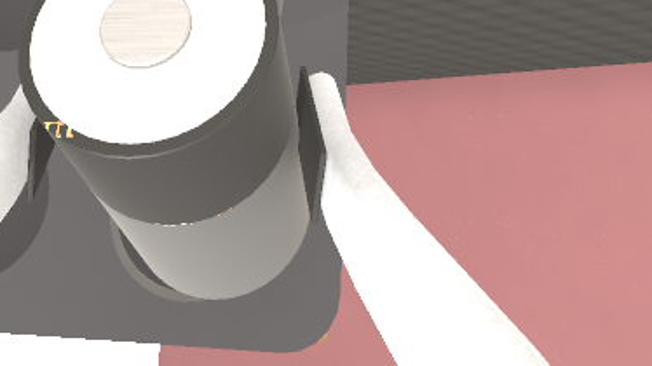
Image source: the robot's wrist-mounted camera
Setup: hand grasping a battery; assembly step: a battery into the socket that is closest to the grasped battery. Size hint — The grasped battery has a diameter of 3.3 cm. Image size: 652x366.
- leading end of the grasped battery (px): (220, 201)
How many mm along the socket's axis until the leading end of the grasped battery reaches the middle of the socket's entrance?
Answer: Hard to tell from nearly end-on: probably 20 to 39 mm. A side view would help.
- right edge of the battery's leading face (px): (310, 195)
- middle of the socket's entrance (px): (191, 212)
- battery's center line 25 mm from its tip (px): (196, 145)
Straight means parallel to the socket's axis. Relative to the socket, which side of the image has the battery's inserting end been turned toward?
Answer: Right
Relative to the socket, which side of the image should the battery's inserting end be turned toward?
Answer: Left
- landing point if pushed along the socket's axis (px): (217, 199)
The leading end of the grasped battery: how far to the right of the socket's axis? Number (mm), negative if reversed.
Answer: 5.4
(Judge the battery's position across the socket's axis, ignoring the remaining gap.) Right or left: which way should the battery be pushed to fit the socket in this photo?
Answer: It should be pushed to the left.
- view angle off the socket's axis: 1.6 degrees
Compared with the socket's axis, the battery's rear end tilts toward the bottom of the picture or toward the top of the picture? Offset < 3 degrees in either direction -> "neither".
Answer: up
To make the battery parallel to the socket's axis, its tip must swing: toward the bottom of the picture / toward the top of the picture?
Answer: up
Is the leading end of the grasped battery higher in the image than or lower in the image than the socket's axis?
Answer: higher
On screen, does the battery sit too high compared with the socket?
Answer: Yes
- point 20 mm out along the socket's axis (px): (190, 215)
